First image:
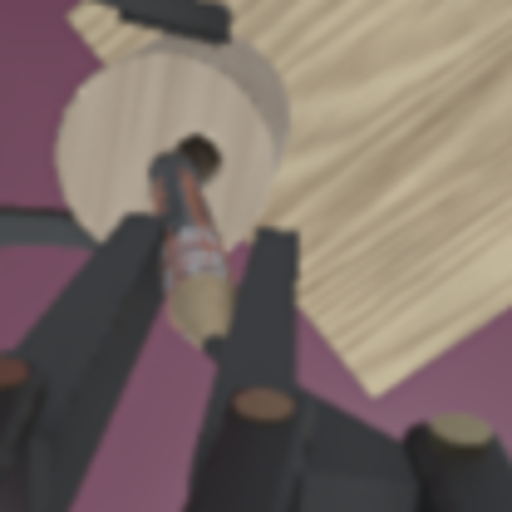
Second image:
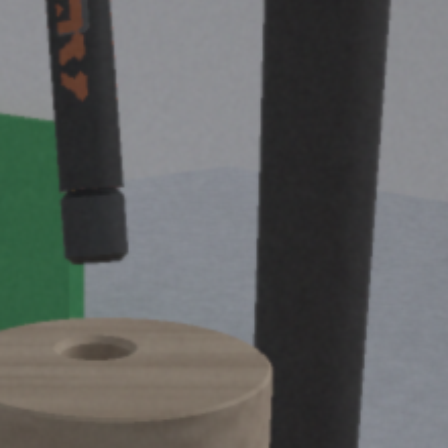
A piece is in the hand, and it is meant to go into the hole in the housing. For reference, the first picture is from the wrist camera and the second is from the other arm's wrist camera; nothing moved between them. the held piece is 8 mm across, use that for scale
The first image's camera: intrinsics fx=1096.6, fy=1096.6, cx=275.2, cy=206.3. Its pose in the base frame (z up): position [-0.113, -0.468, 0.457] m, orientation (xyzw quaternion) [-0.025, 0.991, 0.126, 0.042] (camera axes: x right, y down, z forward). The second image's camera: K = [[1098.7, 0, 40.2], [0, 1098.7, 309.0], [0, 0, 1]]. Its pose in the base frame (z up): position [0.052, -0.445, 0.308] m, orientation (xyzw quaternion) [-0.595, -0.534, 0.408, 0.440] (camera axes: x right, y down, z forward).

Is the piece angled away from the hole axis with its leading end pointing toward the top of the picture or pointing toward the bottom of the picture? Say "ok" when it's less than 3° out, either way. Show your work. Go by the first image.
Leading end at (171, 171)
50 mm back along its center line: (189, 244)
If it were straight, that would be at (104, 257)
The difference has a component of 12.0 px toward the top of the picture
At about 7.52 px/mm, that's 12.0 / 7.52 = 1.6 mm
Its rear end leans asin(1.6 / 50) = 2° that way, so its leading end points toward the bottom of the picture
Final answer: ok
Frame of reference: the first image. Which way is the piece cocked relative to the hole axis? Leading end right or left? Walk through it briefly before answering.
Leading end at (171, 171)
50 mm back along its center line: (189, 244)
If it were straight, that would be at (104, 257)
The difference has a component of 83.3 px right
At about 7.75 px/mm, that's 83.3 / 7.75 = 10.7 mm
Its rear end leans asin(10.7 / 50) = 12° that way, so its leading end points left
Final answer: Left
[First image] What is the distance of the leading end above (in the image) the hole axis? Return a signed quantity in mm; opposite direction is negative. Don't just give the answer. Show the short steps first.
Leading end at (171, 171), hole at (195, 159)
Gap along the axis ≈ 11.9 mm
Pushed straight in, it lands at (182, 157)
Its miss has a component of 1.4 px toward the top of the picture
Scale that way ≈ 5.38 px/mm
Offset = 1.4 / 5.38 = 0.3 mm
Final answer: 0.3
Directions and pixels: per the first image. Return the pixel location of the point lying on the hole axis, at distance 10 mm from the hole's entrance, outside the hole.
(187, 171)
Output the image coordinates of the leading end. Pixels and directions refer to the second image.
(96, 262)
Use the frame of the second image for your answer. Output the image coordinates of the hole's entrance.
(95, 347)
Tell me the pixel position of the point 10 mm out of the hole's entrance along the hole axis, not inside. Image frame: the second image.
(95, 272)
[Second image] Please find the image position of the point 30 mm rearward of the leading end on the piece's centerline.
(79, 20)
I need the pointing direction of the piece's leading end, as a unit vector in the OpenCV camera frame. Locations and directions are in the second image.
[0.08, 1.00, 0.06]
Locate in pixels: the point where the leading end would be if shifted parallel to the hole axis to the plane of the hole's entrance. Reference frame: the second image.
(97, 353)
